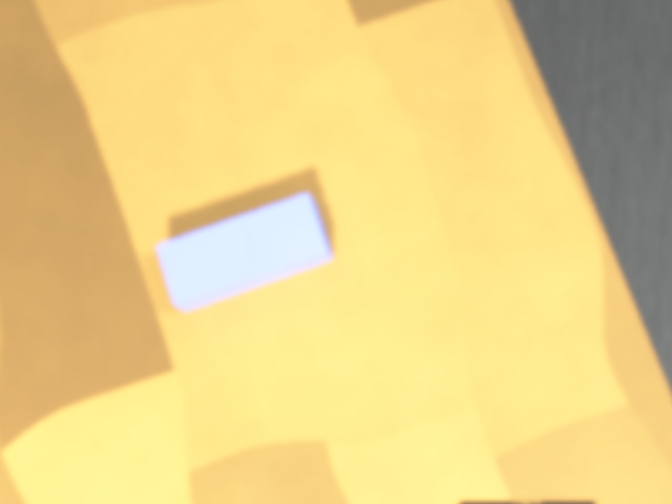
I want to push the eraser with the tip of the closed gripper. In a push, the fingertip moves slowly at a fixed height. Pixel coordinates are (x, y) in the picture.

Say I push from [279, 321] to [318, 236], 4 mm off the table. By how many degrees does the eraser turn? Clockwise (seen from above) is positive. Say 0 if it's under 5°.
-29
